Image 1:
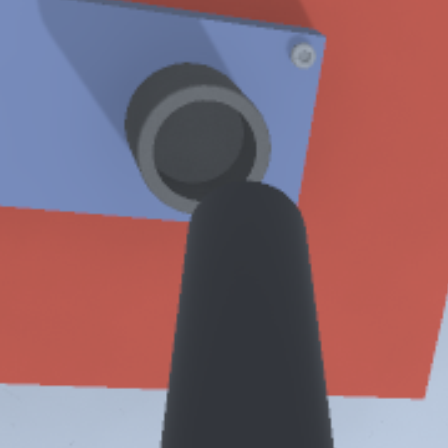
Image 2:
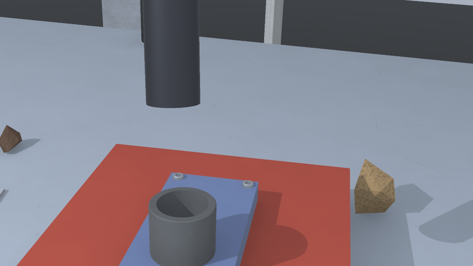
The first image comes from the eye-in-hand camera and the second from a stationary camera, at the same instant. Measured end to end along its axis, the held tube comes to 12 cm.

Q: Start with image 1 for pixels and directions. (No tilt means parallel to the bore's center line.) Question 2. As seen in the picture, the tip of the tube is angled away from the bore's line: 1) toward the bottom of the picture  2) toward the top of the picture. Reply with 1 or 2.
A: 2
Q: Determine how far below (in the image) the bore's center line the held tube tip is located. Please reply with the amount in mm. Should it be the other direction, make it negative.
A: 4
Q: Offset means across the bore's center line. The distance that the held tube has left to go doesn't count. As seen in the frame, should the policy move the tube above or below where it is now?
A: Above
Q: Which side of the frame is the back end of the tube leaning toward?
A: Left
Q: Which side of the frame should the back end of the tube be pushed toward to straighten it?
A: Right
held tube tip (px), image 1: (247, 236)
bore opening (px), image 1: (205, 151)
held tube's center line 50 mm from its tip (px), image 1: (247, 352)
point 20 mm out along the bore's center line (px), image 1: (220, 175)
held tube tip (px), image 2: (173, 103)
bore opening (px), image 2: (182, 203)
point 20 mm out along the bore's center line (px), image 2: (182, 165)
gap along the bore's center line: 50 mm
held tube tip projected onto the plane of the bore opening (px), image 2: (174, 202)
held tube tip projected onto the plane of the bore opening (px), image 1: (204, 167)
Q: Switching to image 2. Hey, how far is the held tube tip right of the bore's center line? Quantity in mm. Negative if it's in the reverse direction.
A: -4
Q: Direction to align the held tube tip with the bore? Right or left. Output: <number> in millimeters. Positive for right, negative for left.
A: 4
